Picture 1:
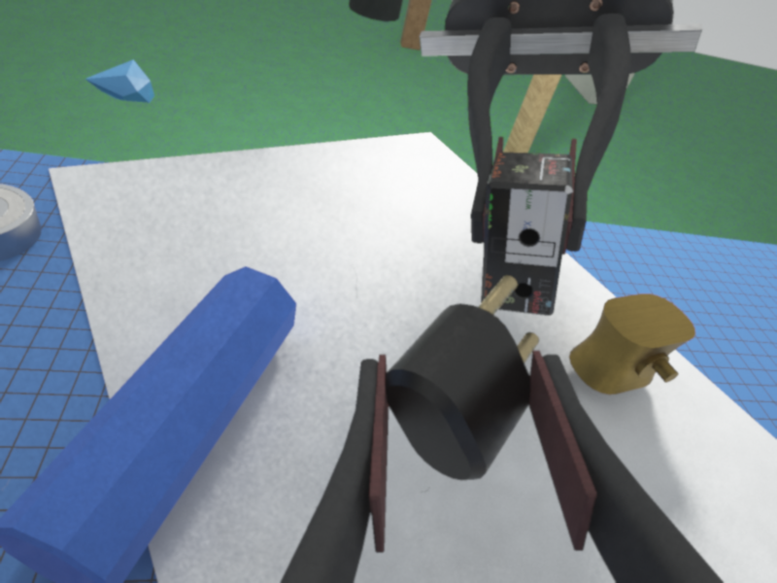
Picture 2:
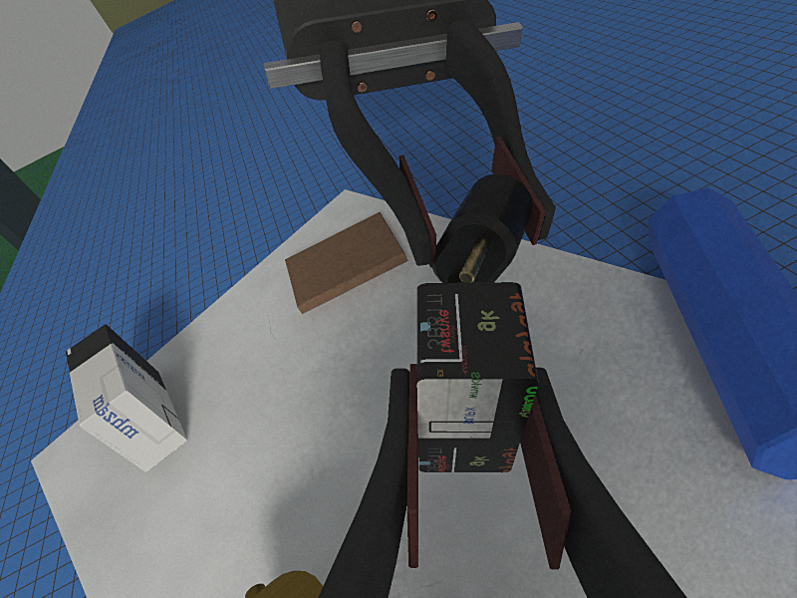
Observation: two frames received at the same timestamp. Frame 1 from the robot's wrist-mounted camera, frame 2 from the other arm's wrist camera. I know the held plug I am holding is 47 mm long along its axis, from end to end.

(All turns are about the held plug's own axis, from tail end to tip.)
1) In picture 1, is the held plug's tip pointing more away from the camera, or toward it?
away
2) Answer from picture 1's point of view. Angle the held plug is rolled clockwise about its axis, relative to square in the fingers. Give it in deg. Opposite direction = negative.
-28.4
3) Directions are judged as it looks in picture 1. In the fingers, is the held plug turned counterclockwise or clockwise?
counterclockwise
